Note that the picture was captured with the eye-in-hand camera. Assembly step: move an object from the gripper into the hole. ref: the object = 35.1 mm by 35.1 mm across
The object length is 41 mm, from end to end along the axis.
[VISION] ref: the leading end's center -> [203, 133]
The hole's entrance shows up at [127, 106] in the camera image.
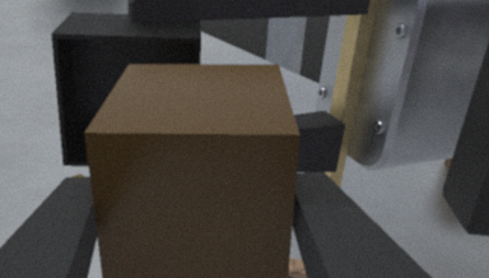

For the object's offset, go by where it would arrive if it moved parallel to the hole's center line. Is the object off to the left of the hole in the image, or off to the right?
It's off to the right.
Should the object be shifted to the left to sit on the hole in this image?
Yes
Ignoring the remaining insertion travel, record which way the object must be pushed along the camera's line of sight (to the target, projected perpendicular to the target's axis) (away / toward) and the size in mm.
Away, 3 mm
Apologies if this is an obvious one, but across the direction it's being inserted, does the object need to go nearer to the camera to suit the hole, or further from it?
further
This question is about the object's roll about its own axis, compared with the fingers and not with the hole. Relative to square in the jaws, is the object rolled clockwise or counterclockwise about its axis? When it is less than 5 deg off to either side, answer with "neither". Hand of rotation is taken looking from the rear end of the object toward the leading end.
neither
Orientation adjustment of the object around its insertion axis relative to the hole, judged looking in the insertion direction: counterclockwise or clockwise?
clockwise
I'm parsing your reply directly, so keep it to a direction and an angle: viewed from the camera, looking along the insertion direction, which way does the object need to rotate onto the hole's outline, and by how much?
clockwise 3°
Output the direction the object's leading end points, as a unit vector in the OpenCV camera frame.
[0.09, -0.44, 0.89]
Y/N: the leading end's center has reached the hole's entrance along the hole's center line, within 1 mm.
No
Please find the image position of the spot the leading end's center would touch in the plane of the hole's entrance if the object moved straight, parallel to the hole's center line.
[201, 103]
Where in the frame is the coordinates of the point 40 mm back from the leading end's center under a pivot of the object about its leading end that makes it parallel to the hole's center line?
[209, 227]
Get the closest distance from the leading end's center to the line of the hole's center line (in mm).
21 mm
